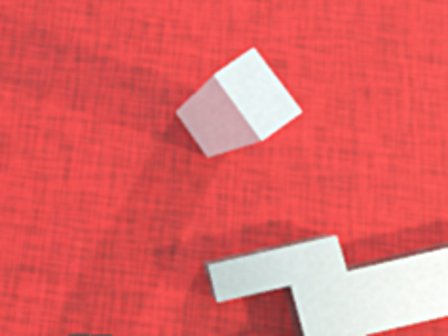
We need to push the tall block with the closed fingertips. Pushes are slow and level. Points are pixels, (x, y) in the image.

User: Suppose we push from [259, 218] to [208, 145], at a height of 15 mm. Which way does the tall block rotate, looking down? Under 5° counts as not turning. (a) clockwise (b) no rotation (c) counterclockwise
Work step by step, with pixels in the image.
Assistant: In the image, it goes mostly up.
The center of mass is at [226, 111]. Projected to the push's height, it's at [211, 121].
The push's line passes left of the center of mass.
Pushing up, left of the center of mass, turns it clockwise.
Answer: a
